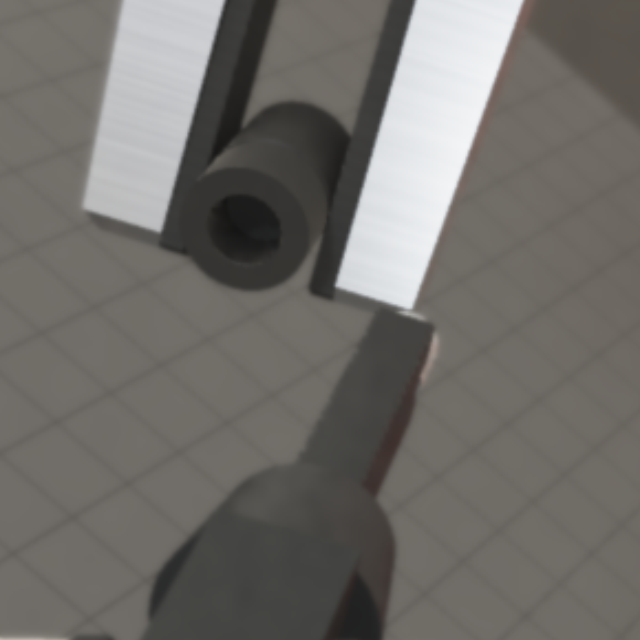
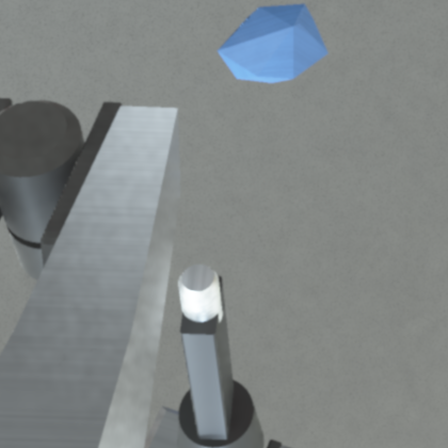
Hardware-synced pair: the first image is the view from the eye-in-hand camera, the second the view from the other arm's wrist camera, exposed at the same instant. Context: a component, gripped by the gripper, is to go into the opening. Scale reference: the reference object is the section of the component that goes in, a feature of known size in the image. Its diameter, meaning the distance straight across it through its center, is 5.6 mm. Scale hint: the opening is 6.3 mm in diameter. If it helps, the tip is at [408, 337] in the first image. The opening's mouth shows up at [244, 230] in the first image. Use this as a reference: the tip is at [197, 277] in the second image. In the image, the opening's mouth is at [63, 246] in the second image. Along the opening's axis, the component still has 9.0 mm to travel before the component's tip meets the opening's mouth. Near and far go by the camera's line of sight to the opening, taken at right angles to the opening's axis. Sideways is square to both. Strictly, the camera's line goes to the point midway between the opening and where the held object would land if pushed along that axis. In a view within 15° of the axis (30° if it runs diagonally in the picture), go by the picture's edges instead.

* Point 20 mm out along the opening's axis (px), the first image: [186, 306]
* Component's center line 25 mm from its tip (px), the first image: [352, 451]
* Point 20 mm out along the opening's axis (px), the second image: [86, 323]
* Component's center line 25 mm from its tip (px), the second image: [209, 364]
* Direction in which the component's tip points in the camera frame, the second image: [0.05, -0.67, -0.74]
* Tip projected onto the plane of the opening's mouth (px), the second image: [192, 241]
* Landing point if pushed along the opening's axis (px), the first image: [425, 302]
